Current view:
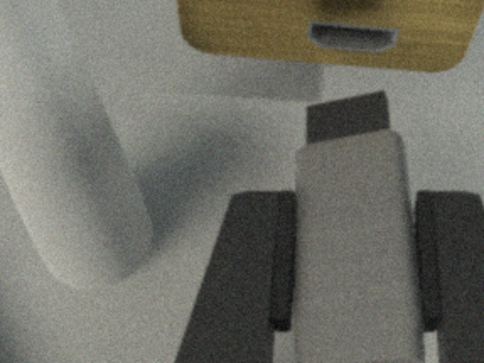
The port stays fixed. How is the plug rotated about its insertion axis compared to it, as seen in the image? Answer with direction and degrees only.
counterclockwise 23.1 degrees
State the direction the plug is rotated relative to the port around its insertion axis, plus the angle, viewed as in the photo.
counterclockwise, 23.1°
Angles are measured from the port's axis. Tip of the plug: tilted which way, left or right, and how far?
2.6° to the left
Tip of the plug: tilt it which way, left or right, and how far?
2.6° to the right
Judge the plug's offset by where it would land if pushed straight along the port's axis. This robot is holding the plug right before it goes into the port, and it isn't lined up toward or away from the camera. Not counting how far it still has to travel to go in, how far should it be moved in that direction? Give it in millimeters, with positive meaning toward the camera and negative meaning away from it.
+4 mm
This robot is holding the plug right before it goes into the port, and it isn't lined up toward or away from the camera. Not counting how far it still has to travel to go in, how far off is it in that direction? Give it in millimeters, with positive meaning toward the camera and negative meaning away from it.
-4 mm
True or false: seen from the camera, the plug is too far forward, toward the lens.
False
